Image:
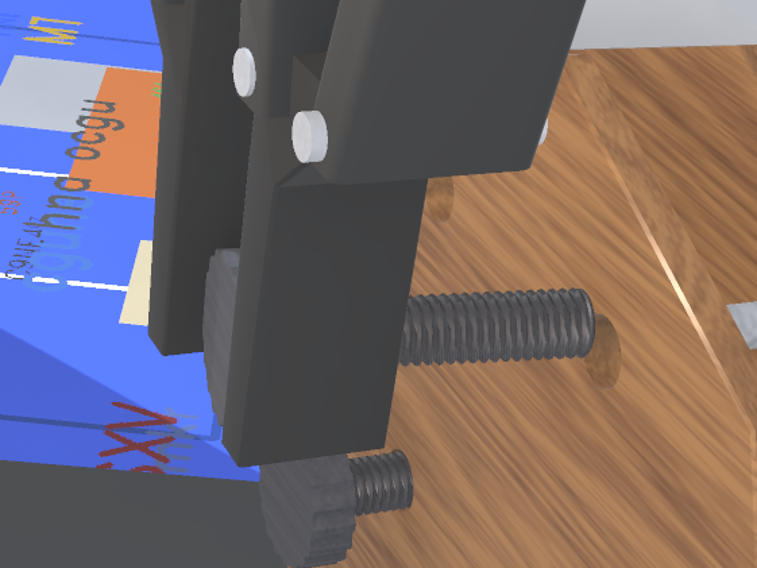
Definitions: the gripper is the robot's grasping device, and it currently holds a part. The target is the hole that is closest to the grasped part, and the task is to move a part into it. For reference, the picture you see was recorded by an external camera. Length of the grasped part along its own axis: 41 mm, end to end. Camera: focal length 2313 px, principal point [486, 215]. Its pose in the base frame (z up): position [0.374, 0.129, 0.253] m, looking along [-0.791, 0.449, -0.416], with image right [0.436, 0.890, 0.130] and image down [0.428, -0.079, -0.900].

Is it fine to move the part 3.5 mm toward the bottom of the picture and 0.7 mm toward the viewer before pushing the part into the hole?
No. Swing the part's rear end 3.7° toward the bottom of the picture and 7.5° toward the viewer, pivoting on its leading end. Then make that move, and slide it straight in.

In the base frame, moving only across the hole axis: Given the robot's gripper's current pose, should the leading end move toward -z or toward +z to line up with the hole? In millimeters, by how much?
2.6 mm -z

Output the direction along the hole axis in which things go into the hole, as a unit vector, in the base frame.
[0.00, 1.00, 0.00]

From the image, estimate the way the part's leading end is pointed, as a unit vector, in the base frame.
[0.14, 0.99, 0.01]
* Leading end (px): [583, 322]
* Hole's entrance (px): [601, 351]
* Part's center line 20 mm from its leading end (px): [412, 330]
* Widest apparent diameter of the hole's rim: 77 px
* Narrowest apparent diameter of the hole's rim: 37 px
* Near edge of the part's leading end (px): [595, 320]
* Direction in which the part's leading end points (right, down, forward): [0.95, -0.03, 0.32]
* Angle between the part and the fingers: 90.8°
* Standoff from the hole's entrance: 1.5 mm
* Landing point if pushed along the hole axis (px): [595, 321]
